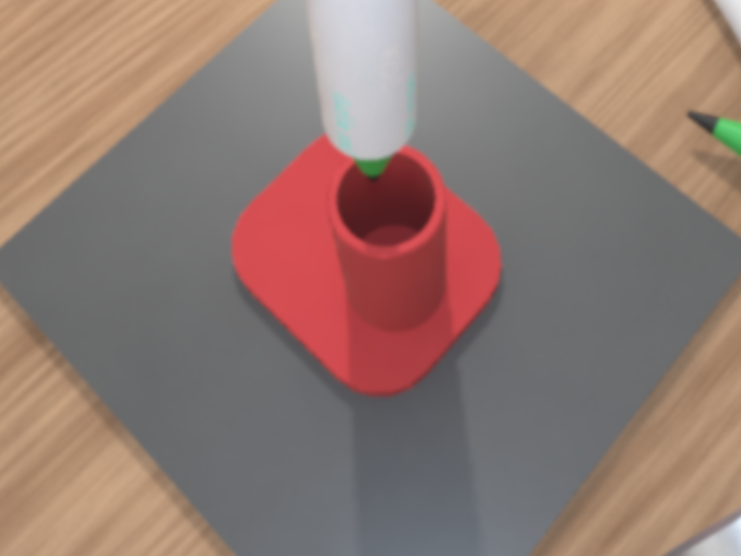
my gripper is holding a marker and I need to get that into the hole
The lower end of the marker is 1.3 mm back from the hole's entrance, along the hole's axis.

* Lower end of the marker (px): (373, 177)
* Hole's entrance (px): (385, 197)
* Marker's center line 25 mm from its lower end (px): (369, 118)
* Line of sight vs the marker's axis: 21°
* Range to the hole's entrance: 20.0 cm
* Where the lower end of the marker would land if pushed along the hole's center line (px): (373, 180)
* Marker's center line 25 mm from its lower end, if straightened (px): (364, 113)

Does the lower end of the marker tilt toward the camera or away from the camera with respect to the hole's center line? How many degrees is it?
2° away

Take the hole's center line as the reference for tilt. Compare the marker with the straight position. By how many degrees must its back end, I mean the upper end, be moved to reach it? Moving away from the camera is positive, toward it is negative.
+2°

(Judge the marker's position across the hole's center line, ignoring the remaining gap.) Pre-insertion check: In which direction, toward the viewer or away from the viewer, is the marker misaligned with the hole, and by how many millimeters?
Away from the viewer, 3 mm

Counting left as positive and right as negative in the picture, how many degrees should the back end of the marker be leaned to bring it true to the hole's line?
2°

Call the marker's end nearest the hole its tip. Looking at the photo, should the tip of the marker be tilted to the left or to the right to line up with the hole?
To the right.
